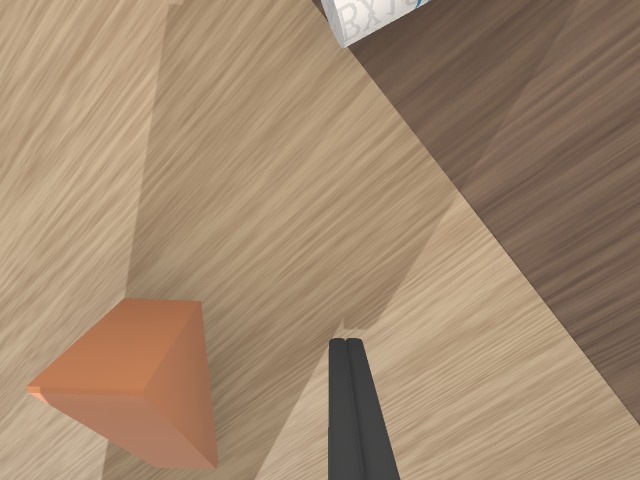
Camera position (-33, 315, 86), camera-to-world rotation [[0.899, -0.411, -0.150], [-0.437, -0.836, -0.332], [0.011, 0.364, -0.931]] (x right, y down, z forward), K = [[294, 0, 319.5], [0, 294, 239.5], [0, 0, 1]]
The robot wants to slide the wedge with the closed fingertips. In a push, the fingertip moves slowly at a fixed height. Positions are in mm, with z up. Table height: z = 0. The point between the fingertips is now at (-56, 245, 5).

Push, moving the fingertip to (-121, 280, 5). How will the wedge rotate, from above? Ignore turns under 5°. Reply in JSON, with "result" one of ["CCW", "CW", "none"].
{"result": "CCW"}

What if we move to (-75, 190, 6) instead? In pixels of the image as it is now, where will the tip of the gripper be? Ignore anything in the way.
(359, 463)
